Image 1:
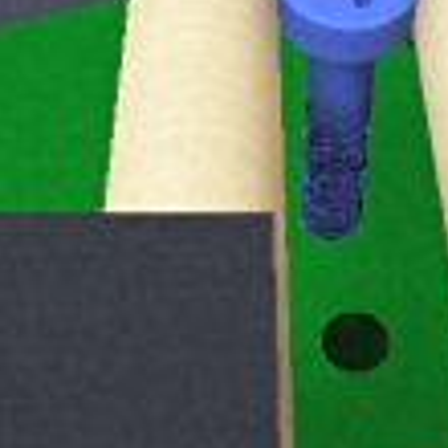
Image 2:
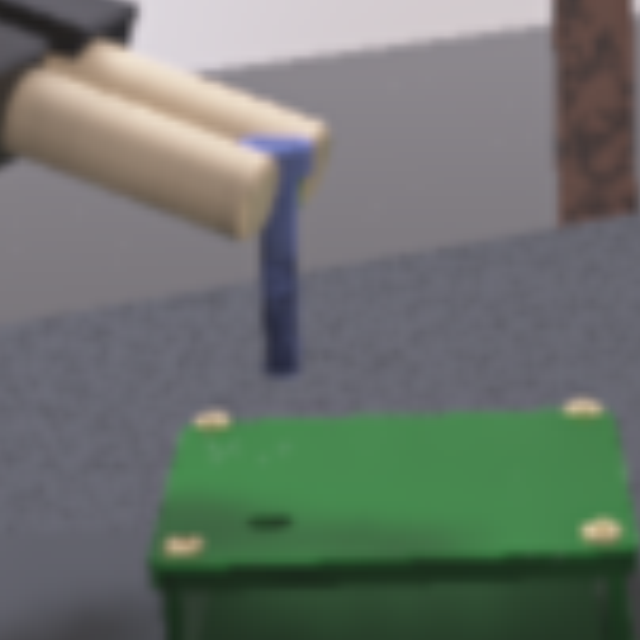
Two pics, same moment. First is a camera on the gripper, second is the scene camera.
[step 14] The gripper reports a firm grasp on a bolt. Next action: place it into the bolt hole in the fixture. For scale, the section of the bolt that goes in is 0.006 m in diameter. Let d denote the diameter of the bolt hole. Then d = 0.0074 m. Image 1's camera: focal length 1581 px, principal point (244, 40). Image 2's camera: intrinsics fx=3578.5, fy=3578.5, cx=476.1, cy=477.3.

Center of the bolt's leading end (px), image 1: (330, 217)
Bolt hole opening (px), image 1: (355, 341)
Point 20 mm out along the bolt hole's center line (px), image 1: (363, 245)
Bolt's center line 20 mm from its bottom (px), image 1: (340, 90)
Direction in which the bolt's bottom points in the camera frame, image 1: [0.00, 0.64, 0.77]
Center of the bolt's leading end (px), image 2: (282, 374)
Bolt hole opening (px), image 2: (270, 522)
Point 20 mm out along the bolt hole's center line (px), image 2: (264, 394)
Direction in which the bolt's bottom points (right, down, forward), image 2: [0.01, 0.96, 0.29]
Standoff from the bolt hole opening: 22.5 mm
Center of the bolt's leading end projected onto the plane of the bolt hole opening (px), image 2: (289, 516)
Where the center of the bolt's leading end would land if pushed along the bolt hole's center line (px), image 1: (325, 327)
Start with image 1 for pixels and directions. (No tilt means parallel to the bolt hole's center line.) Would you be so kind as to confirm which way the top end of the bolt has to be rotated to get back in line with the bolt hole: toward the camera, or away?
Toward
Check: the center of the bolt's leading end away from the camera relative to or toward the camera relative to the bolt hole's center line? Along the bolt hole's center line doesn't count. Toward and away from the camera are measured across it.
Away
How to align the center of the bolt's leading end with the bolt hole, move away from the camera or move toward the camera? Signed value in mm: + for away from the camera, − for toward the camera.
-1.5
